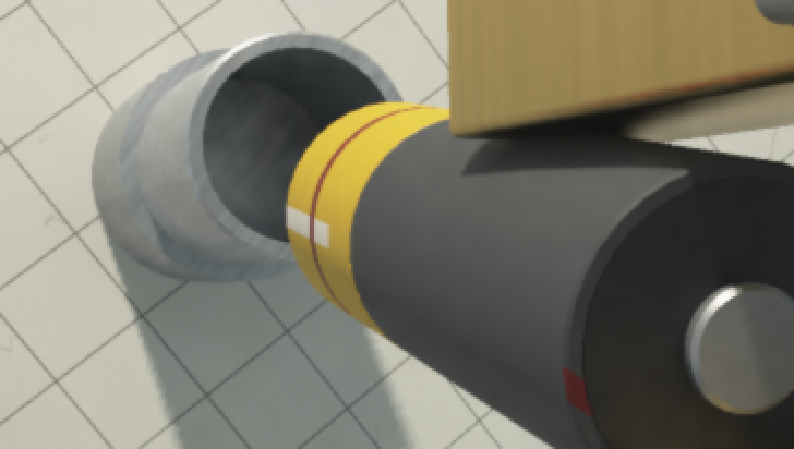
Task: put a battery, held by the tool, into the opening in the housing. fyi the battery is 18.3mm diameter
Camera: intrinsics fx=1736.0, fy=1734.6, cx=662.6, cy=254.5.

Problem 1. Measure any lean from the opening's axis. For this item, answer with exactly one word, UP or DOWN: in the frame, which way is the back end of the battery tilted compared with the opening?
DOWN
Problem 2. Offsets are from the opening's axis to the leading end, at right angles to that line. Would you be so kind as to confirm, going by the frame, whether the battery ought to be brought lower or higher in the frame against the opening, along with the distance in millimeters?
Higher, 8.0 mm
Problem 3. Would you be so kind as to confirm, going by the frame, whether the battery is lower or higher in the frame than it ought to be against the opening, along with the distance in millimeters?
Lower, 8.0 mm
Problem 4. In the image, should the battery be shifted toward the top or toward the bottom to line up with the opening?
Toward the top
